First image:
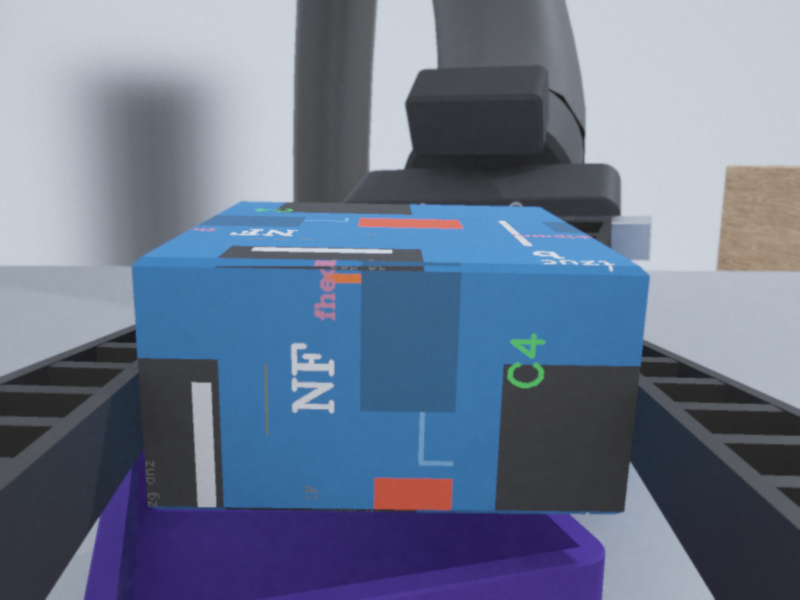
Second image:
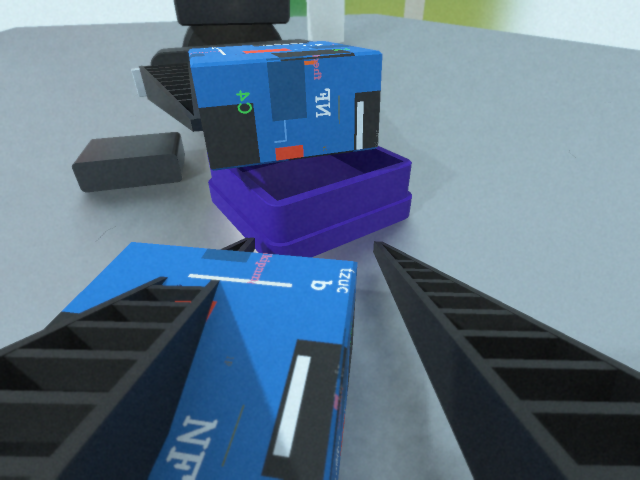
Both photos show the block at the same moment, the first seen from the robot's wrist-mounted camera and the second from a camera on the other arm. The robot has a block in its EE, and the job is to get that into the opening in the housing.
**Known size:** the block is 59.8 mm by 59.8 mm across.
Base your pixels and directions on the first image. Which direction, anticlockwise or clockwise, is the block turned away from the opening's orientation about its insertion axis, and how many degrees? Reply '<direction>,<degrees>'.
clockwise,16.4

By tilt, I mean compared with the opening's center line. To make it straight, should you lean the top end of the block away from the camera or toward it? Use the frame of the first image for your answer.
away

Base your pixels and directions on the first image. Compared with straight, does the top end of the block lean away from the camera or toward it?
toward

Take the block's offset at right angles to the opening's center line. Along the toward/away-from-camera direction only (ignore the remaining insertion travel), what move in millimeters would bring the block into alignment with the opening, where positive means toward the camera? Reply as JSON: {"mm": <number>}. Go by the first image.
{"mm": 1.7}

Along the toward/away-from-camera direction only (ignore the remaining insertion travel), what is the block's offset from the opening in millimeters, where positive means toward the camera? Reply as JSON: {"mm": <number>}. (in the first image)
{"mm": -1.7}

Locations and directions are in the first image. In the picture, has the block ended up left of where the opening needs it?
No

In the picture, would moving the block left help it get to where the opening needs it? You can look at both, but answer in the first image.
Yes
